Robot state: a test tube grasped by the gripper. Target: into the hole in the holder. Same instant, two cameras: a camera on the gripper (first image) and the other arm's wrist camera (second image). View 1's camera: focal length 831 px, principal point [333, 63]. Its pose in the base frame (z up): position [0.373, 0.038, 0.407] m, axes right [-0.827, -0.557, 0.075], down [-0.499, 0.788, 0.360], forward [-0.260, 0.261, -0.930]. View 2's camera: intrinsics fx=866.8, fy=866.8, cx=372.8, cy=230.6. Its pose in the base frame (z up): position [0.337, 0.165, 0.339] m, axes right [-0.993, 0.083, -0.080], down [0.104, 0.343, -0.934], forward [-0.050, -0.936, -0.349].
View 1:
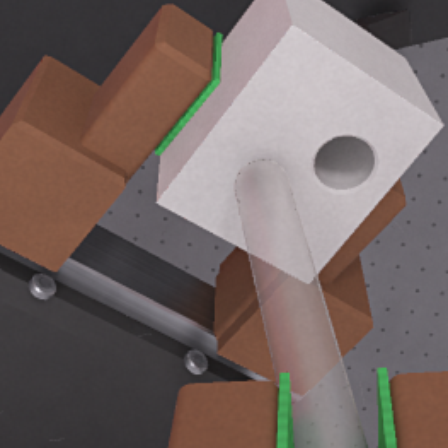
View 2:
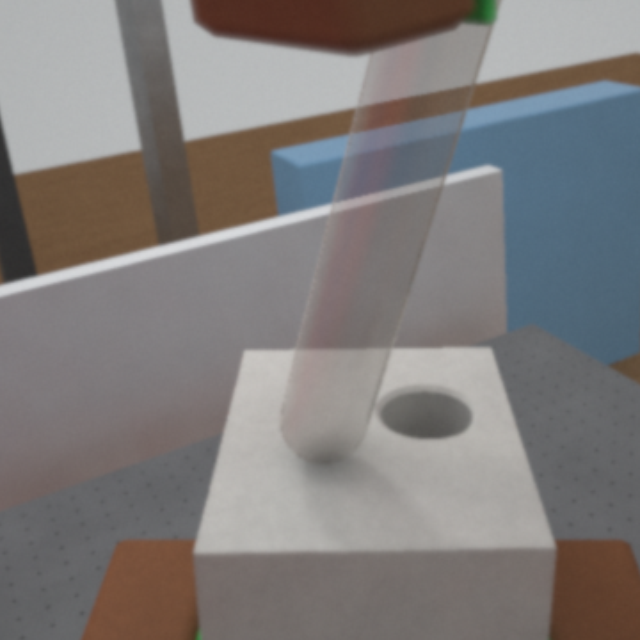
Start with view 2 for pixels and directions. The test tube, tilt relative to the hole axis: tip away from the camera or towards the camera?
away
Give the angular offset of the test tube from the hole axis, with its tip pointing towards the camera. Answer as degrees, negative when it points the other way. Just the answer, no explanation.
-7
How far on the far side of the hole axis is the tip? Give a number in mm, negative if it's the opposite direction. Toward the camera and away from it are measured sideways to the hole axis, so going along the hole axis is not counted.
-8
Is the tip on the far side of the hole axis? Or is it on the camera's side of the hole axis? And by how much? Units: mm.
camera's side, 8 mm
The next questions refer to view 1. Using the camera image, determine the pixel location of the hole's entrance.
[344, 165]
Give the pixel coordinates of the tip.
[257, 167]
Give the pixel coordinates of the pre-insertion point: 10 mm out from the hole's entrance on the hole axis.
[355, 198]
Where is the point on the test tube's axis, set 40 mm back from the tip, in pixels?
[316, 398]
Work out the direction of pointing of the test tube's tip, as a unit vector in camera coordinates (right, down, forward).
[-0.25, -0.60, 0.76]
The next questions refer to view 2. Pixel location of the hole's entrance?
[426, 410]
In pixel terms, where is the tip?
[314, 451]
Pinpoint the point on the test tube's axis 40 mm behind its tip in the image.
[423, 65]
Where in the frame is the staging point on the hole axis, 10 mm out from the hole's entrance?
[428, 326]
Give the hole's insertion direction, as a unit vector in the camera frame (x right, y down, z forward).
[0.00, 0.94, 0.34]
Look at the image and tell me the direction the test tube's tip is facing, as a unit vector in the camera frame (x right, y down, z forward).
[-0.24, 0.87, 0.44]
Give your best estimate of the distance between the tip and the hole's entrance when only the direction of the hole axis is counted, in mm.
0 mm
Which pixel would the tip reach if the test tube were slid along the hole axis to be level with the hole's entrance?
[314, 454]
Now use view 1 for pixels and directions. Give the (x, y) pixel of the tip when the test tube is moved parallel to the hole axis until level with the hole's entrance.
[257, 166]
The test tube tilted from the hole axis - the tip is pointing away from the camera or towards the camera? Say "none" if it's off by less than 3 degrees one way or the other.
towards
